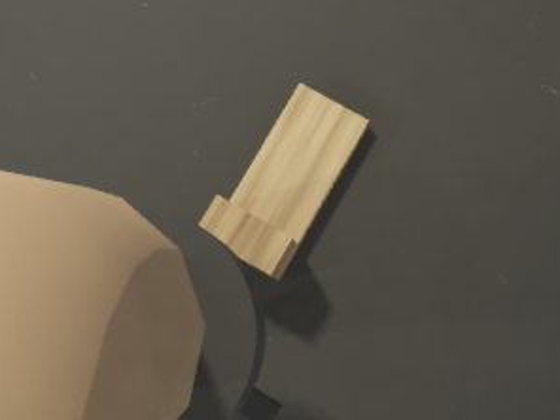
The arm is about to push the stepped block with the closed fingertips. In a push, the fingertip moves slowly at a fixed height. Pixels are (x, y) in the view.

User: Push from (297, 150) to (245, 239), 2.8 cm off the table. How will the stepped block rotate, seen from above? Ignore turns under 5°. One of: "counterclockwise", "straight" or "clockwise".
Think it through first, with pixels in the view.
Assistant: In the view, it goes mostly down.
The center of mass is at (273, 203). Projected to the push's height, it's at (269, 198).
The push's line passes through the center of mass.
Pushing down, through the center of mass, slides it with almost no turn.
Answer: straight
